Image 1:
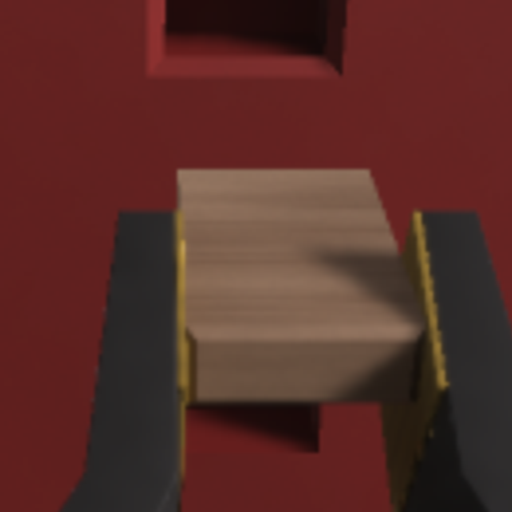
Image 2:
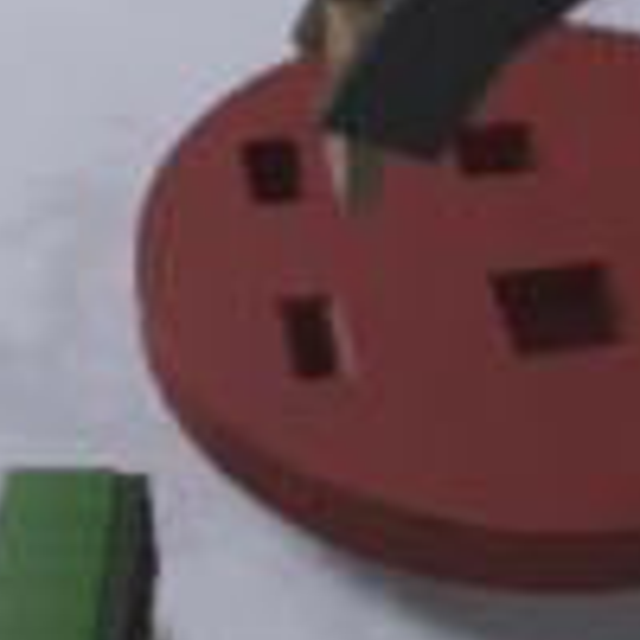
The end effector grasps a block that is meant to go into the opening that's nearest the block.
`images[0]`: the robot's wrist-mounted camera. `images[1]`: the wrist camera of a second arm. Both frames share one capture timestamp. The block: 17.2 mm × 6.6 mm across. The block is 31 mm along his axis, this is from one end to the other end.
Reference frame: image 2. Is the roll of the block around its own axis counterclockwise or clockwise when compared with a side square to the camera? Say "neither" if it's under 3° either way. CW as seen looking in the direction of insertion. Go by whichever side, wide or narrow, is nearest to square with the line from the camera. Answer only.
counterclockwise

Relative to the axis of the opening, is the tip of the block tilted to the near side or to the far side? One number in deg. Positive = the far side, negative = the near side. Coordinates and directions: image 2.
0

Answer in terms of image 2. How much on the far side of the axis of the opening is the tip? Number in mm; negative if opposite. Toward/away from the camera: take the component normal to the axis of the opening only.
+1.4

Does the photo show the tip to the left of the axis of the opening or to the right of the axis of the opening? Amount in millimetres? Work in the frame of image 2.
right, 6.2 mm

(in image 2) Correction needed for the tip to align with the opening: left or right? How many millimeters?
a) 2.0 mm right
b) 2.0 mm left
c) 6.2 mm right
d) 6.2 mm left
d

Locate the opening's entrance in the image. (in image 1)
x=246, y=28

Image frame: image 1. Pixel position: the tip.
x=270, y=199

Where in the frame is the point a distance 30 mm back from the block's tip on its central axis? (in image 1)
x=303, y=365

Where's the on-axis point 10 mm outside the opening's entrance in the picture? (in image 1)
x=253, y=55

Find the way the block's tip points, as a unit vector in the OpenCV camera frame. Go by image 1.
[0.00, -0.47, 0.88]

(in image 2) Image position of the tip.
x=353, y=182

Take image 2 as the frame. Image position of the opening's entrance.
x=315, y=336

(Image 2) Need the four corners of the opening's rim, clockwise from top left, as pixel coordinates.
x=286, y=304, x=328, y=300, x=346, y=369, x=302, y=374

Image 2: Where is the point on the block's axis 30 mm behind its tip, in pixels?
x=356, y=28

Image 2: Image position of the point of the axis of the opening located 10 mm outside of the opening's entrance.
x=315, y=293

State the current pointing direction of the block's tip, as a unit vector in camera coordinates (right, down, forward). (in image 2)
[-0.03, 0.83, 0.55]

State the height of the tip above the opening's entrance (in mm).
33.2 mm

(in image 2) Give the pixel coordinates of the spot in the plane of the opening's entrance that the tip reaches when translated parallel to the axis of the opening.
x=350, y=331

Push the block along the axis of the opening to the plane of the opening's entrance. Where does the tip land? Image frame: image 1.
x=247, y=82

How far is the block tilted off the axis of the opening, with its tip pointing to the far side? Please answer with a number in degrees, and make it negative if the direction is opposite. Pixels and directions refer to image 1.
0
